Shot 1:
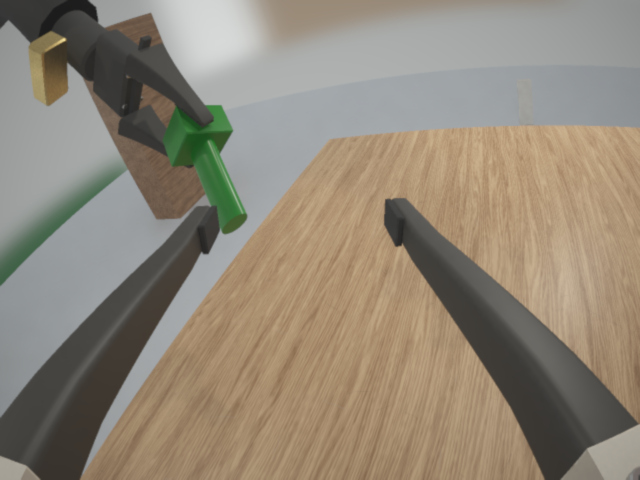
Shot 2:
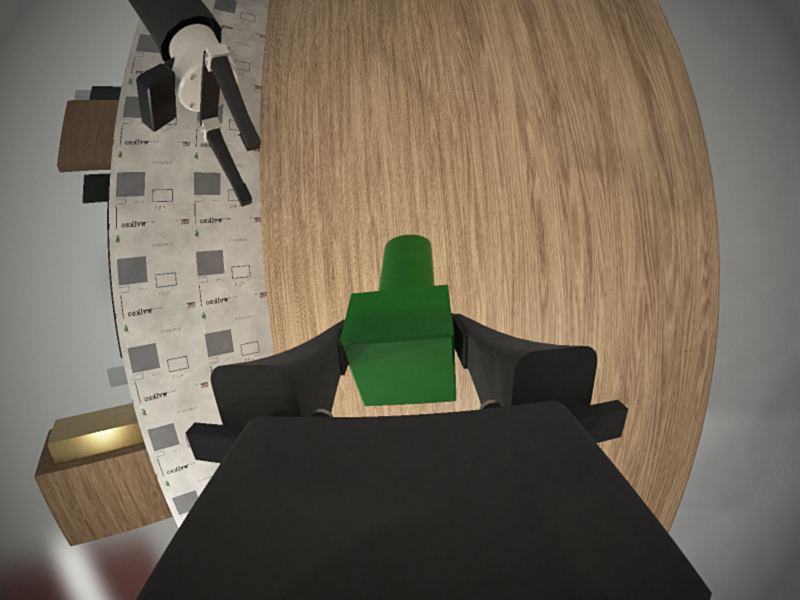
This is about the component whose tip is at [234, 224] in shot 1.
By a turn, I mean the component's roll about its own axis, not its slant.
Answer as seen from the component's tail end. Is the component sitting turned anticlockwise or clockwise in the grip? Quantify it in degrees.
anticlockwise, 6 degrees
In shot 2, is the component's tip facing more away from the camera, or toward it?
away
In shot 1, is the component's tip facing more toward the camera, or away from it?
toward
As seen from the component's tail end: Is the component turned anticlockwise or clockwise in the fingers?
anticlockwise
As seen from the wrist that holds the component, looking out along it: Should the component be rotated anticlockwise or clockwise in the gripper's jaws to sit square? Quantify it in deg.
clockwise, 6 degrees
